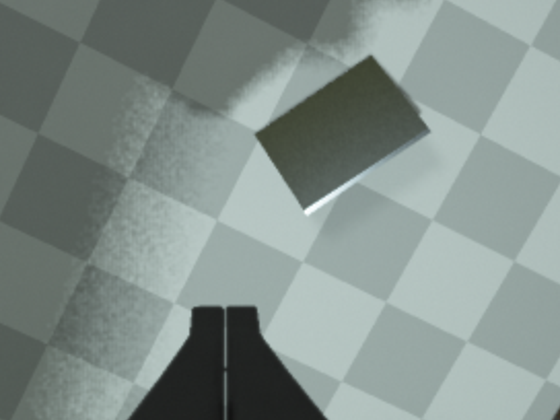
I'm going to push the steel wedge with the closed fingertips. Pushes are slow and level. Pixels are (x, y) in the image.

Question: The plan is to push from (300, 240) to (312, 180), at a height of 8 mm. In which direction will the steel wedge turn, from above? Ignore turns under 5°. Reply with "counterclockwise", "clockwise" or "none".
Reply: clockwise
